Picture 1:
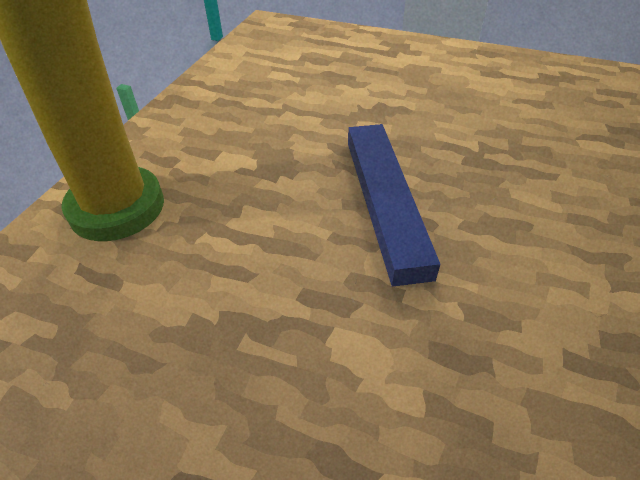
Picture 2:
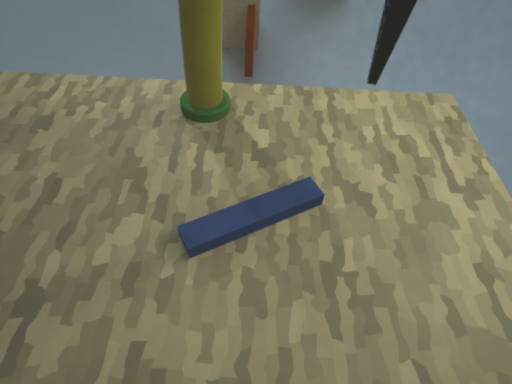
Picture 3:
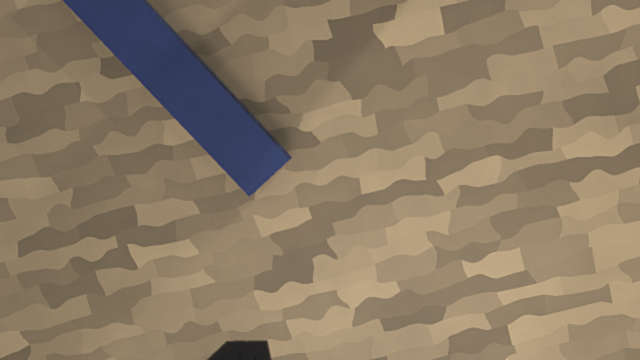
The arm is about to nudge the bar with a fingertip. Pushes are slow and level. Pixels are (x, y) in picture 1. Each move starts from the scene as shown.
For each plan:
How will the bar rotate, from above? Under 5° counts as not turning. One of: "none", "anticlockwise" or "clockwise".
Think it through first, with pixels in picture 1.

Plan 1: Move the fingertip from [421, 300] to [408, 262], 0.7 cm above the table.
Center of mass: [386, 194]
The line of the push goes through the center of mass.
That leaves almost no lever to turn it.
Answer: none

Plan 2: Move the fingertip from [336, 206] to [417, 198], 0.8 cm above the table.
Center of mass: [386, 194]
Looking along the push, its line passes 0.7 cm right of the center of mass.
Pushing on the right turns it counterclockwise.
Answer: anticlockwise

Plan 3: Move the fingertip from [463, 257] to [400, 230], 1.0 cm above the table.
Center of mass: [386, 194]
Looking along the push, its line passes 3.4 cm left of the center of mass.
Pushing on the left turns it clockwise.
Answer: clockwise

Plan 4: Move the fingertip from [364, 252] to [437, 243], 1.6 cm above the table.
Center of mass: [386, 194]
Looking along the push, its line passes 7.4 cm right of the center of mass.
Pushing on the right turns it counterclockwise.
Answer: anticlockwise

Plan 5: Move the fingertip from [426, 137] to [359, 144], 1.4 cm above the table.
Center of mass: [386, 194]
Looking along the push, its line passes 8.0 cm right of the center of mass.
Pushing on the right turns it counterclockwise.
Answer: anticlockwise
